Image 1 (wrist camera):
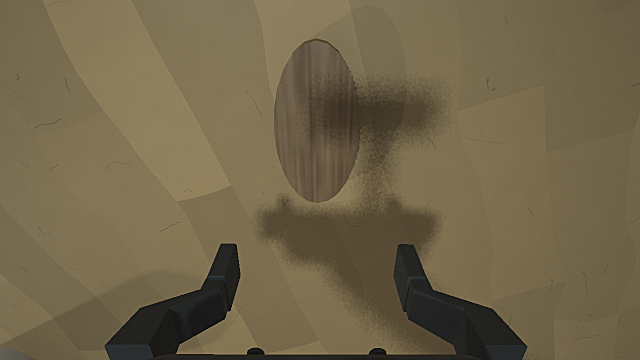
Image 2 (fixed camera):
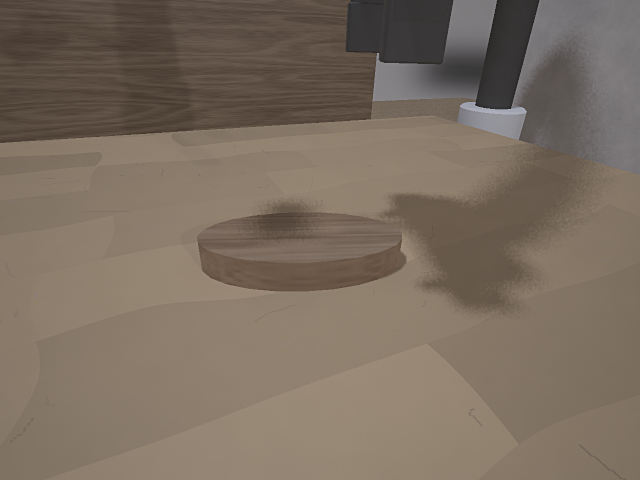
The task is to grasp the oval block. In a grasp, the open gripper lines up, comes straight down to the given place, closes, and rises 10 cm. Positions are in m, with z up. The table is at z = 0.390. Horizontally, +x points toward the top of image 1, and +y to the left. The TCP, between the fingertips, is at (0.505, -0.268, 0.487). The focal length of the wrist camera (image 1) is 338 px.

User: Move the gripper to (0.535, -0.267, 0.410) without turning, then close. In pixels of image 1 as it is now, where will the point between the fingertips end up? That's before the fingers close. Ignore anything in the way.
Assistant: (314, 135)

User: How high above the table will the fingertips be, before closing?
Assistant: 0.020 m

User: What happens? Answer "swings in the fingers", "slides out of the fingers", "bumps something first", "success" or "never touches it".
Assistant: never touches it

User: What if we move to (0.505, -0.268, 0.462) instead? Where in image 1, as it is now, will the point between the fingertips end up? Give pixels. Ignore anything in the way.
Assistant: (317, 228)

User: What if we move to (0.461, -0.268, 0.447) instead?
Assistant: (317, 272)
